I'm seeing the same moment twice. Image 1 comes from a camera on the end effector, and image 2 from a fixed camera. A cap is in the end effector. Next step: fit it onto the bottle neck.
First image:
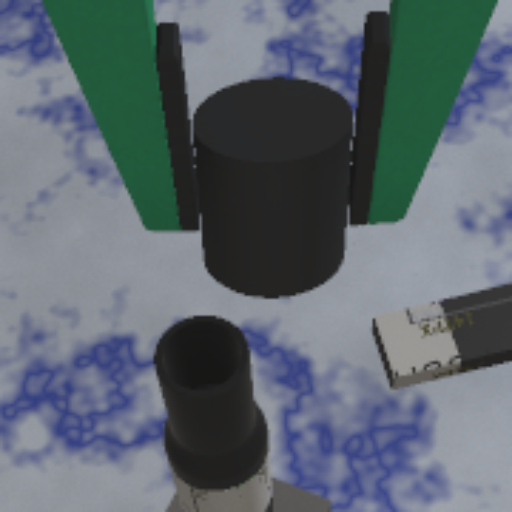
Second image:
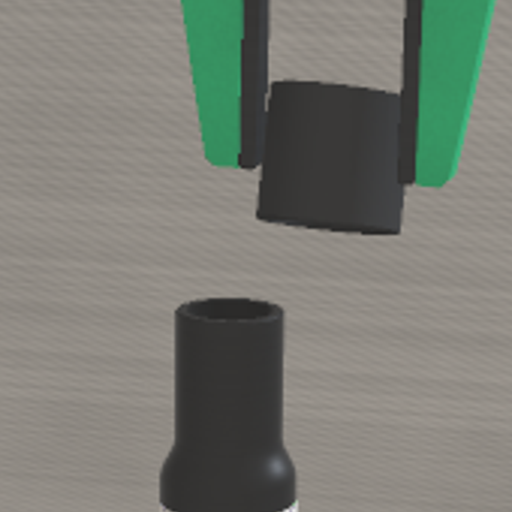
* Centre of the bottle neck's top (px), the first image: (201,355)
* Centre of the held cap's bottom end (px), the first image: (273,254)
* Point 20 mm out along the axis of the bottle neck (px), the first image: (184,255)
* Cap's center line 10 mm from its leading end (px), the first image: (272,181)
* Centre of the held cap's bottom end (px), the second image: (328,227)
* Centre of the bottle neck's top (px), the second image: (230,309)
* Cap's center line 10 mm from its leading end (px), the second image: (336,150)
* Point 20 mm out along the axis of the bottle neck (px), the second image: (231,154)
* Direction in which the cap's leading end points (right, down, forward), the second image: [-0.10, 0.99, -0.04]
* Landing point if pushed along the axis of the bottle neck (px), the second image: (326,302)
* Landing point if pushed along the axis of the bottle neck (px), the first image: (275,304)
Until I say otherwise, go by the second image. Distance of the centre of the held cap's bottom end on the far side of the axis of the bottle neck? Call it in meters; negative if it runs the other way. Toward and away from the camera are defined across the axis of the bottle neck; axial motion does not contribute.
+0.005
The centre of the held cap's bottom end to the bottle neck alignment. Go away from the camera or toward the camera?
Toward
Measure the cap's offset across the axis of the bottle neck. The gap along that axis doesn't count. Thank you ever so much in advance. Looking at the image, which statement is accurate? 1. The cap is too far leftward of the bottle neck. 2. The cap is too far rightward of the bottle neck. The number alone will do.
2
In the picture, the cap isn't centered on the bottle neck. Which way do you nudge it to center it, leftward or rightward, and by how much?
Leftward, 12 mm
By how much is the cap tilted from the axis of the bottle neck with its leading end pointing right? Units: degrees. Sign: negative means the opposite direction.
-5
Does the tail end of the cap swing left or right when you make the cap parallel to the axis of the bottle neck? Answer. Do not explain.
Left
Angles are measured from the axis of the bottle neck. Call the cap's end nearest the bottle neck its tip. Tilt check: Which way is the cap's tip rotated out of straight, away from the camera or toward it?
The tip is rotated 15° toward the camera.
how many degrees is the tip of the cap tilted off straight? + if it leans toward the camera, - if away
+15°
